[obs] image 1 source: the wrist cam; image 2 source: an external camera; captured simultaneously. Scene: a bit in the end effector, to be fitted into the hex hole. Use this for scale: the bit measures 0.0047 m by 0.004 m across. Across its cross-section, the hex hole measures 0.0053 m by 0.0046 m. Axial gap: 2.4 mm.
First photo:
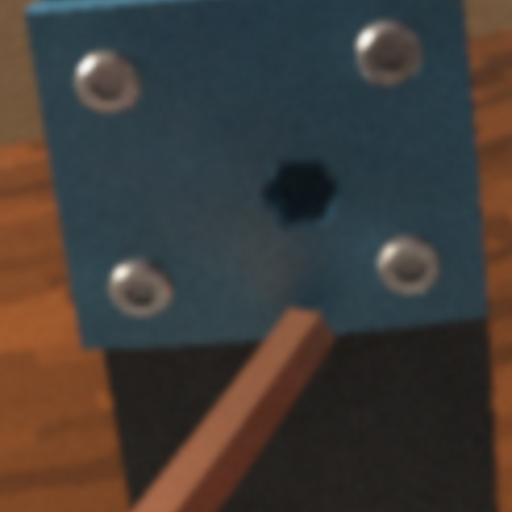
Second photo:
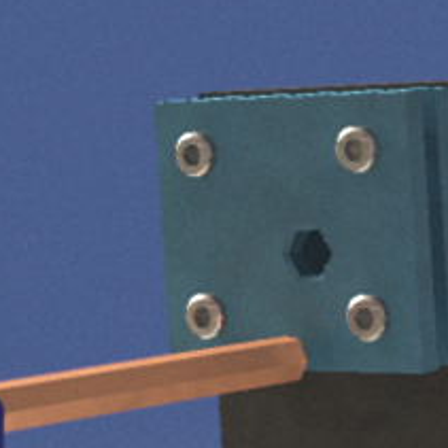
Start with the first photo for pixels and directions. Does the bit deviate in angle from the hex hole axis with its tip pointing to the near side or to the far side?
near side

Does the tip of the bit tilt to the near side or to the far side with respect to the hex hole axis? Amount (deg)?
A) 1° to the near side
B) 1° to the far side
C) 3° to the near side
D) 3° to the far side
C

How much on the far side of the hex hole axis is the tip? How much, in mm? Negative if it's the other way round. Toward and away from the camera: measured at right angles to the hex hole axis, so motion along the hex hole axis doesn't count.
+10.2

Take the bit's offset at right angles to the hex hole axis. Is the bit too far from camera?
Yes

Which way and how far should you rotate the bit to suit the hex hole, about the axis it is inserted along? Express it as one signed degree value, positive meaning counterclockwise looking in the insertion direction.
+5°

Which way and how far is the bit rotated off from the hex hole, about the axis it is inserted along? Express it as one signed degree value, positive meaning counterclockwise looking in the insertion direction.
-5°

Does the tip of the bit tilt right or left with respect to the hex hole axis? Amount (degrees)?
18° right

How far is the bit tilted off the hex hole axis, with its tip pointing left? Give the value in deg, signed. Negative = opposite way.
-18

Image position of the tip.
(306, 332)

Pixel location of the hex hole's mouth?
(301, 194)

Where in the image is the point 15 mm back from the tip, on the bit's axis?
(225, 445)

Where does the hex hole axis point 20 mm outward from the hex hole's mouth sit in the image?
(290, 331)

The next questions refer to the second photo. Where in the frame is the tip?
(294, 357)

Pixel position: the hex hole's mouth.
(306, 253)

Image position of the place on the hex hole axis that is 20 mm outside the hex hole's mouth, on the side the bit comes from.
(186, 276)

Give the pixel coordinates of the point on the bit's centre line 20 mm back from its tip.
(126, 386)

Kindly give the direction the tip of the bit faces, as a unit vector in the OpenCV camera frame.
[0.77, -0.07, 0.64]

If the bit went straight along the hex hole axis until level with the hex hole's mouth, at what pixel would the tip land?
(308, 354)

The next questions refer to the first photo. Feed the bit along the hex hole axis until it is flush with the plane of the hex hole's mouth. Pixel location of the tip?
(307, 316)
